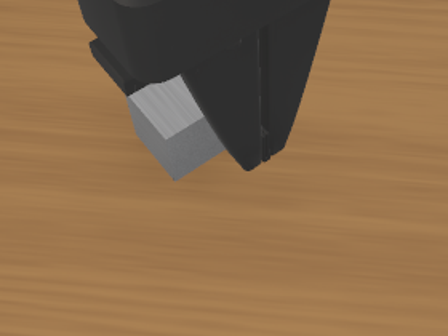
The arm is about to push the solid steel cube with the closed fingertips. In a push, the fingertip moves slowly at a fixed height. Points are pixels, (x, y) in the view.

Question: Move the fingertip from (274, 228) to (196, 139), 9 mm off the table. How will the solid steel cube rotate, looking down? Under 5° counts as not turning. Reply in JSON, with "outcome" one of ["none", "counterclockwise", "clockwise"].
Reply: {"outcome": "none"}
